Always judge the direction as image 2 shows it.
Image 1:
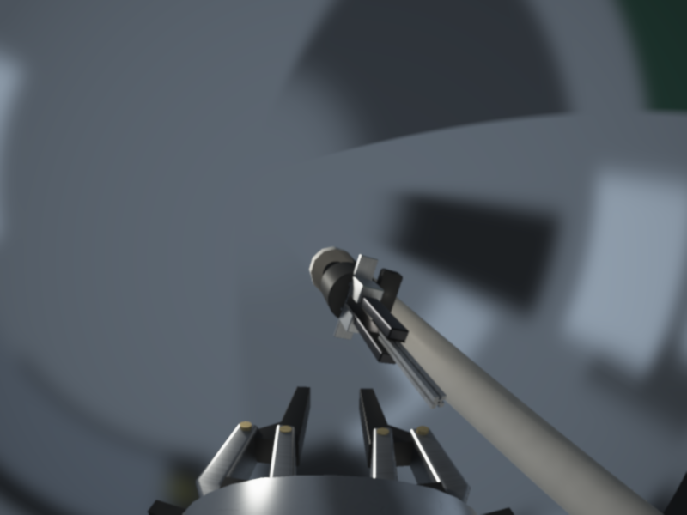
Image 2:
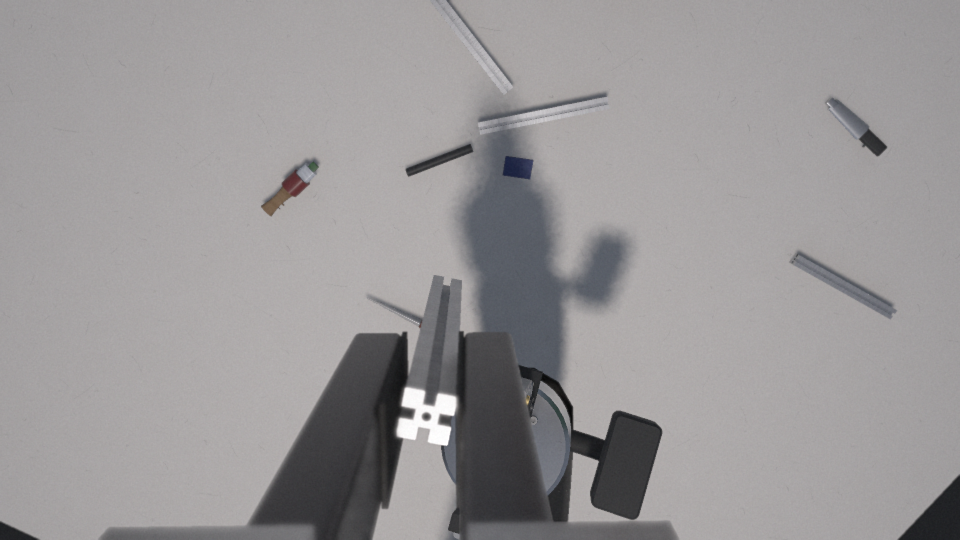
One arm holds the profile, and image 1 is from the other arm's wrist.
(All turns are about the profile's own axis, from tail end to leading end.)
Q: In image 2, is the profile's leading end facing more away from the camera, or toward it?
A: Away
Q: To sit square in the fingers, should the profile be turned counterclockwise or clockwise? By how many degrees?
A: Counterclockwise, 11.8 degrees
